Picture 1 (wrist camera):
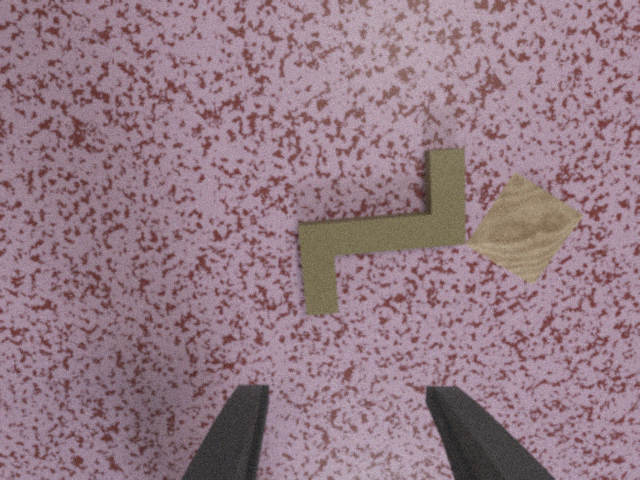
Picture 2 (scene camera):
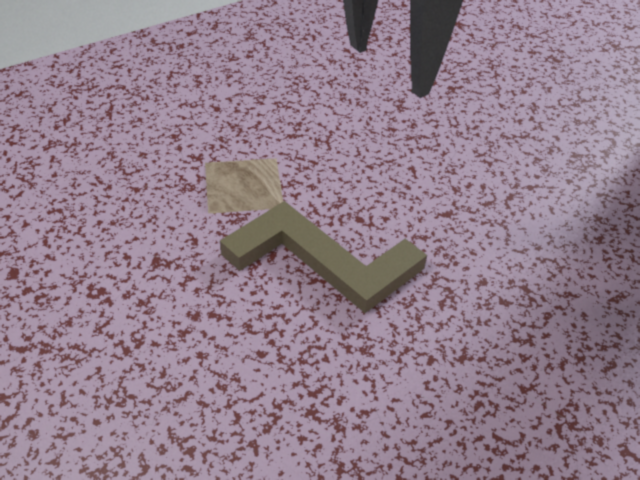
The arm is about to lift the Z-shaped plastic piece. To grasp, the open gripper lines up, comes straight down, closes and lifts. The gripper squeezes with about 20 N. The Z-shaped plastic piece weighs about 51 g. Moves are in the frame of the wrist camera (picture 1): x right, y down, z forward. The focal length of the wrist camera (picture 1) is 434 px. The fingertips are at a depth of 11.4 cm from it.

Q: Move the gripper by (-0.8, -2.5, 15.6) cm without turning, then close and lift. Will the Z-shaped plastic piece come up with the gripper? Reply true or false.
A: false

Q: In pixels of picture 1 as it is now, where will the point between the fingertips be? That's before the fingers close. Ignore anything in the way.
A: (319, 263)

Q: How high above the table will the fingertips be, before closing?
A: 2.2 cm

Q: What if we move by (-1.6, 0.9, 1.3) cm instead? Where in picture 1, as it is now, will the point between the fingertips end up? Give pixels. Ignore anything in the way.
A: (289, 406)

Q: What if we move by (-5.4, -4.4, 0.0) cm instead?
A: (144, 225)

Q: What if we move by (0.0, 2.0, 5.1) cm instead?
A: (339, 398)
